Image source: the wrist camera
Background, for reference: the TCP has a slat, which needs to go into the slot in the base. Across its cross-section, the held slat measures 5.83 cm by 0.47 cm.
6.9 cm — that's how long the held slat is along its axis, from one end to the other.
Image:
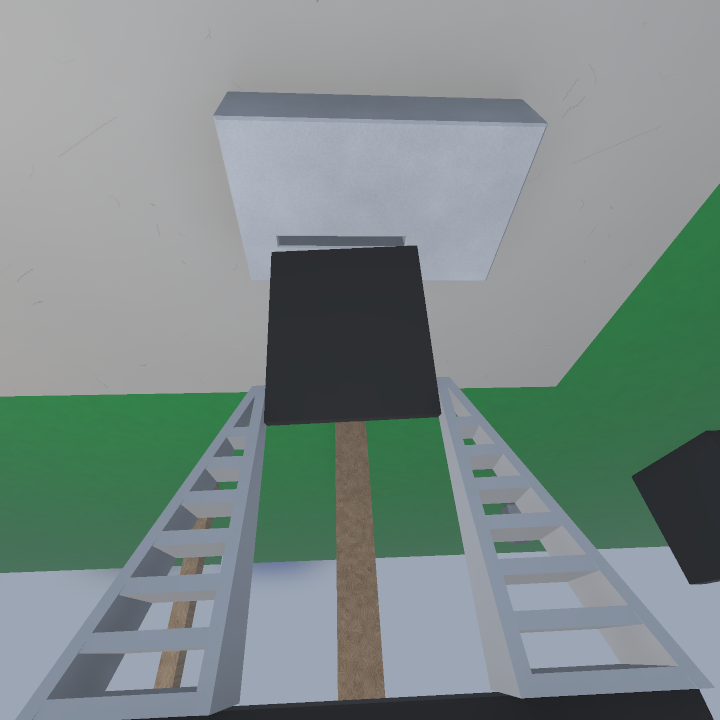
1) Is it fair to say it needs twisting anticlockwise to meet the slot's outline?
No
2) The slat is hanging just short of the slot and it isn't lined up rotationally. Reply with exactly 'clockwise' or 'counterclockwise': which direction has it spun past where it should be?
counterclockwise
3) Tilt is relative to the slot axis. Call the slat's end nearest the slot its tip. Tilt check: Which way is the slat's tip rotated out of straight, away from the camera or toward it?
The tip is rotated 17° toward the camera.
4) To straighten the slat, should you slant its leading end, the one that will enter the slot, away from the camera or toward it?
away
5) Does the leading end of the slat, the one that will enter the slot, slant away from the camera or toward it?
toward
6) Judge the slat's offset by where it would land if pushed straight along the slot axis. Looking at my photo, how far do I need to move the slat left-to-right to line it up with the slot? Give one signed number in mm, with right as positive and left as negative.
-0.8 mm
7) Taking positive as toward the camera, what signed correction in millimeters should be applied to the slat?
-8.8 mm
